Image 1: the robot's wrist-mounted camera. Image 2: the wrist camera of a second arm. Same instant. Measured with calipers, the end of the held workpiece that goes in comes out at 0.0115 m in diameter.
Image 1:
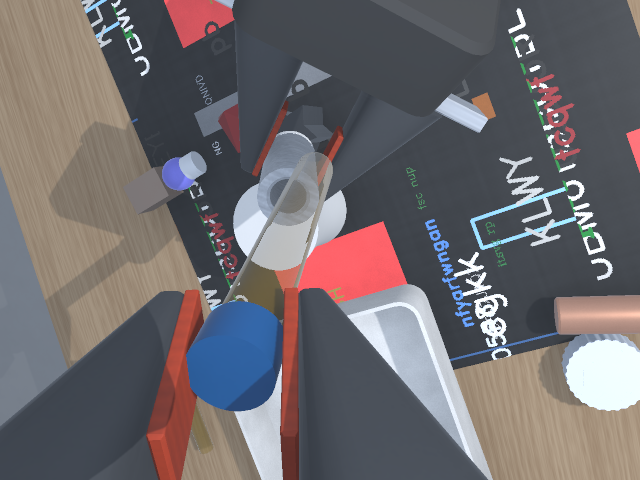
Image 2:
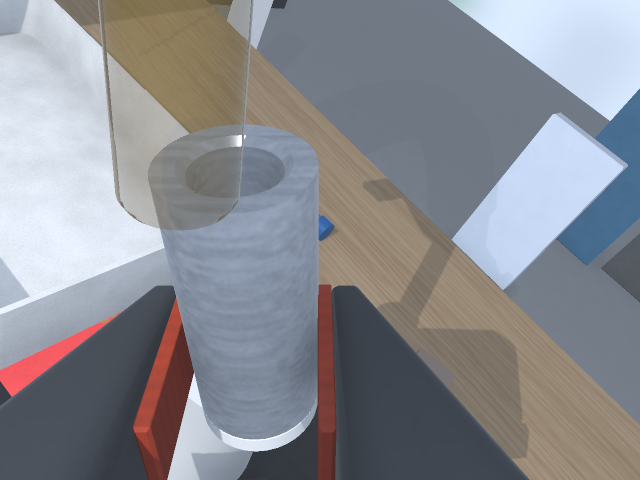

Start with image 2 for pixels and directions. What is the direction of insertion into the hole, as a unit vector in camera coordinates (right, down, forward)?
[0.00, 0.78, 0.63]

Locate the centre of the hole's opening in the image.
(234, 163)

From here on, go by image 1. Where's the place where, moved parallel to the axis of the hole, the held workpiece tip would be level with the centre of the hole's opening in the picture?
(314, 164)

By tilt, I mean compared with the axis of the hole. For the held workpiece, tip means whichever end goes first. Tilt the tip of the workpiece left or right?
Left

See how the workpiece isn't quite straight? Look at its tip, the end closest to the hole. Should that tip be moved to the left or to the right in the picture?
Left

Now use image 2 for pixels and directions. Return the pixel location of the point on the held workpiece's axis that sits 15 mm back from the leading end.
(178, 40)

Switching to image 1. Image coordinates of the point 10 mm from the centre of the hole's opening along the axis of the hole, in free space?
(287, 208)

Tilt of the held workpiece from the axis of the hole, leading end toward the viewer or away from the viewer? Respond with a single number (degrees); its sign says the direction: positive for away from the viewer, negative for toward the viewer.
0

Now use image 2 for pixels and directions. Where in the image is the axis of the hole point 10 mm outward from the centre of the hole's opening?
(225, 86)

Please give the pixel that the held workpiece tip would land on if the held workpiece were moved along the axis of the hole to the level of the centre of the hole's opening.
(187, 236)

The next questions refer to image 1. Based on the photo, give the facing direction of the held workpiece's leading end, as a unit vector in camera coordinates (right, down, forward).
[0.12, -0.41, 0.90]

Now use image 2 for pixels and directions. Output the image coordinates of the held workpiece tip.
(179, 199)

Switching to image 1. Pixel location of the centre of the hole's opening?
(288, 197)

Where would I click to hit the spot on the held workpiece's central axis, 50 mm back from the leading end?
(288, 233)

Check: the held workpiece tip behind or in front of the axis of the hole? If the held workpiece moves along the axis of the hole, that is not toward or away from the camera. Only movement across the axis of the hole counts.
In front

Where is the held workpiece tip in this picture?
(315, 168)

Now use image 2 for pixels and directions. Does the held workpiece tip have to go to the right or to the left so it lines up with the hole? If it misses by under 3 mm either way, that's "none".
Right
